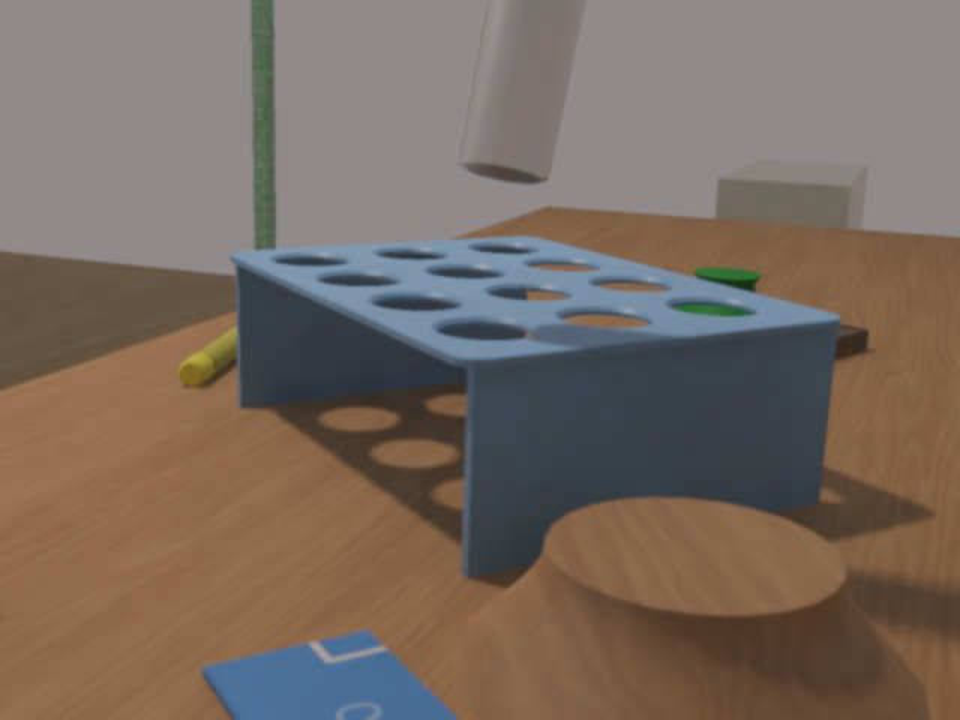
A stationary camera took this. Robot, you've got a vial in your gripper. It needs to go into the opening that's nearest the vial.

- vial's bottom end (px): x=502, y=173
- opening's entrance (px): x=486, y=328
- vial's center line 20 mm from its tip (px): x=517, y=94
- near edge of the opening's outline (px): x=485, y=339
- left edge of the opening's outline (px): x=436, y=326
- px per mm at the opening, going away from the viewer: 0.8
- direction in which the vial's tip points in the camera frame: [-0.19, 0.93, 0.32]
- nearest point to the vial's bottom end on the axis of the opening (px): x=491, y=174
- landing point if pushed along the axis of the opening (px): x=496, y=326

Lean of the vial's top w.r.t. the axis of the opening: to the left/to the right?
right

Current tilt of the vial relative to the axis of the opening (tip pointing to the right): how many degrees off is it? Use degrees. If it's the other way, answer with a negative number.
-9

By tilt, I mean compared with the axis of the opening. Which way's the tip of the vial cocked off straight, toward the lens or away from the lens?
Away

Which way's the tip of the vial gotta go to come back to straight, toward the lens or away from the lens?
Toward
